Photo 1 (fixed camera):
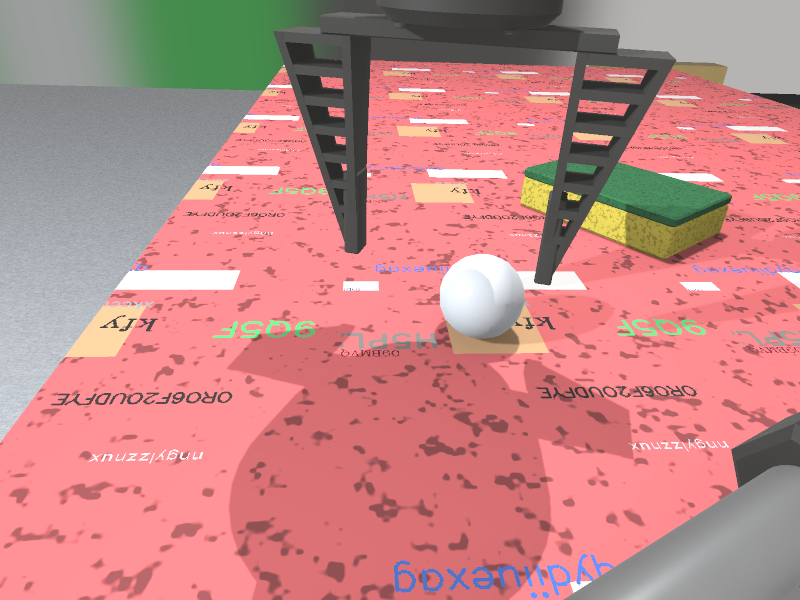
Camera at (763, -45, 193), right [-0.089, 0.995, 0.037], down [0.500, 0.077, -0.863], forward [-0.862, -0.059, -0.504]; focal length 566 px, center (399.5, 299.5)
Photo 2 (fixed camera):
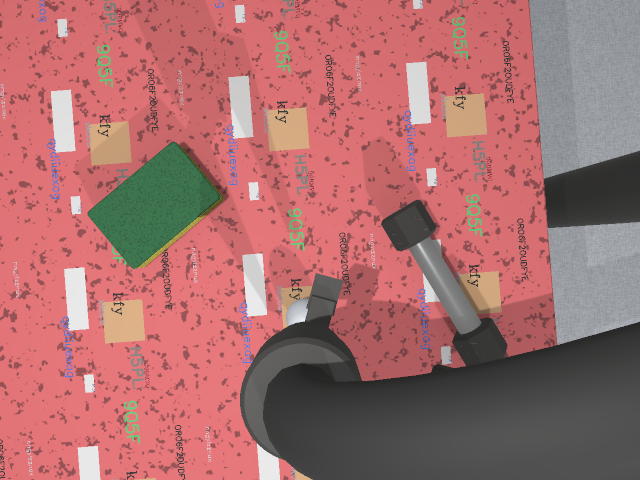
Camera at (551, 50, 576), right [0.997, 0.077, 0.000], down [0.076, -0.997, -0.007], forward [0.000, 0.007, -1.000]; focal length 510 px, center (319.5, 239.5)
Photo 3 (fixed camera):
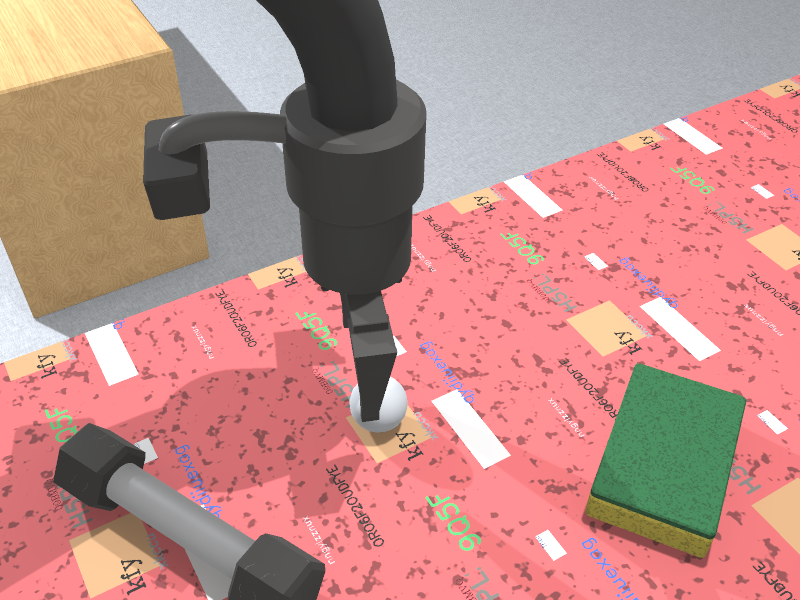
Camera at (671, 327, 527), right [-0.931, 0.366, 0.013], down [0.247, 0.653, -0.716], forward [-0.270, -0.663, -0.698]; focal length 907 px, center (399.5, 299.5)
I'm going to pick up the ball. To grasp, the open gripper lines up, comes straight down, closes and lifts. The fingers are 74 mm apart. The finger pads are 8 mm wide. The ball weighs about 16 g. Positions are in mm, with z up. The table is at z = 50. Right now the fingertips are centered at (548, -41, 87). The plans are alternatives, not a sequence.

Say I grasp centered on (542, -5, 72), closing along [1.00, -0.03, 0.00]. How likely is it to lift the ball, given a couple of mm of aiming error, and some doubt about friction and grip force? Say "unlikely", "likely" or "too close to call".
unlikely

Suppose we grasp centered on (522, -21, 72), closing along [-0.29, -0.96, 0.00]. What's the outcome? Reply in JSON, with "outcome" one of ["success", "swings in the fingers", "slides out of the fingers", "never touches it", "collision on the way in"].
{"outcome": "slides out of the fingers"}

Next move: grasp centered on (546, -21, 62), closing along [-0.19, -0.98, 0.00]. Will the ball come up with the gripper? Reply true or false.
true

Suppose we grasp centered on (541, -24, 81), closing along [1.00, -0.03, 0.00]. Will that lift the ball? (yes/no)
no

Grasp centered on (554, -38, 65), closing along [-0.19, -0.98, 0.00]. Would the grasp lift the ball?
No

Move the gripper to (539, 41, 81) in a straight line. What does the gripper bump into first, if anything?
The ball
